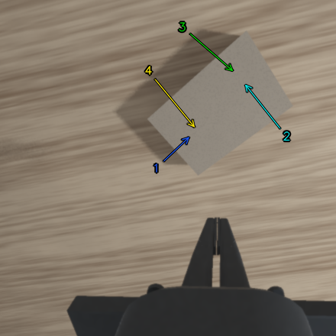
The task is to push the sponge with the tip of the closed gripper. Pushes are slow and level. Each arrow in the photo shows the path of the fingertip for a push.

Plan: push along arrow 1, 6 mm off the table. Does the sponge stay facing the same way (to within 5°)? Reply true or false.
true
